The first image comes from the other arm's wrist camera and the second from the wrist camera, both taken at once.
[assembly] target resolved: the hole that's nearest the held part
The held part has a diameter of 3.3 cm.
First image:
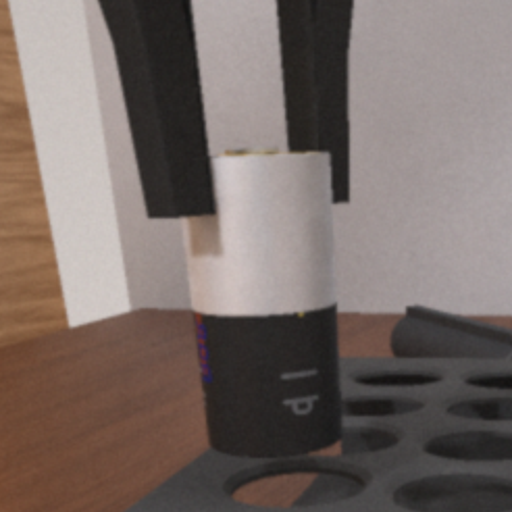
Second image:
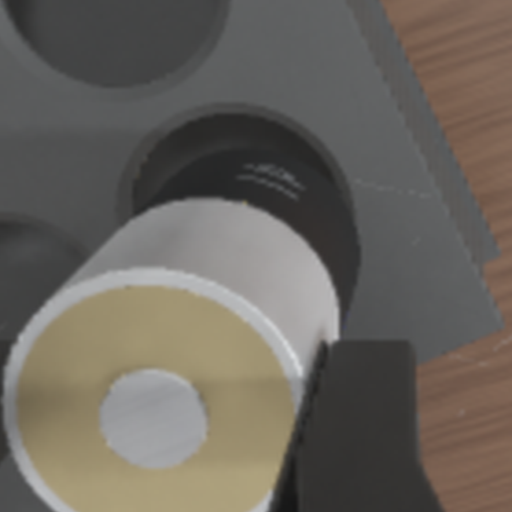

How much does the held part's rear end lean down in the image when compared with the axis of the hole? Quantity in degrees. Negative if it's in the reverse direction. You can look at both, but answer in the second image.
0
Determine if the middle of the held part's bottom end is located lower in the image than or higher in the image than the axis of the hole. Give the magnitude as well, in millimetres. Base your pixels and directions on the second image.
lower, 2.0 mm
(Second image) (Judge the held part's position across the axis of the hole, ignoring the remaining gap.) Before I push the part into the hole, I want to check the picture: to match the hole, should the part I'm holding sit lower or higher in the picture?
higher
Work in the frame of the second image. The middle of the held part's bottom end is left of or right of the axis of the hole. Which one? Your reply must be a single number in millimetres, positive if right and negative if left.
4.5
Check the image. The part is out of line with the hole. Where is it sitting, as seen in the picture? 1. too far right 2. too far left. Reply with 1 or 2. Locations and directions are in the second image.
1
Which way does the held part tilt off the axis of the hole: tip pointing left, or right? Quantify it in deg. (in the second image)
0 degrees
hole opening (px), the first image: [297, 481]
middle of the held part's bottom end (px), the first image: [276, 439]
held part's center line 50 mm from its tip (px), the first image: [257, 212]
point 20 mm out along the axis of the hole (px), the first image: [292, 402]
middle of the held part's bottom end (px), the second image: [252, 252]
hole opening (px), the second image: [235, 219]
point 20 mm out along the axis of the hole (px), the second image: [210, 255]
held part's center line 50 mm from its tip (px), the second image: [178, 377]
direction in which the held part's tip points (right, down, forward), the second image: [-0.01, -0.27, 0.96]
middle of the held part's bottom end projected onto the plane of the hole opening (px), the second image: [264, 231]
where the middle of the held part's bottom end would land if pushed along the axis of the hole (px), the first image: [279, 484]
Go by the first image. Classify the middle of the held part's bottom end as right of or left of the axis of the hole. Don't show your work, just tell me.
left
